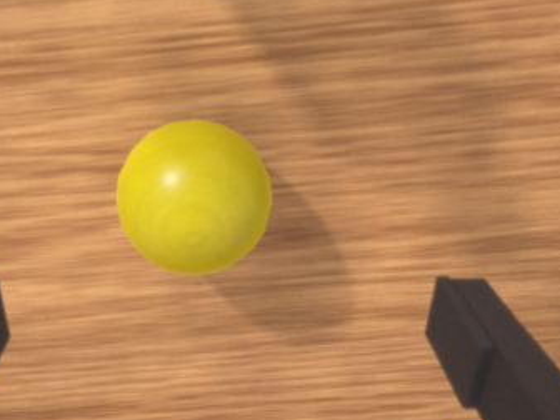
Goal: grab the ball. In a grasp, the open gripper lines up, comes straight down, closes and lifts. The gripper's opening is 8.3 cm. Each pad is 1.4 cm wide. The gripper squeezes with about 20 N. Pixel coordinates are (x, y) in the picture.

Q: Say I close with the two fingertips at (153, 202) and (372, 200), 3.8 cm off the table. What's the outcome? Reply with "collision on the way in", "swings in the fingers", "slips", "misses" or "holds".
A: collision on the way in
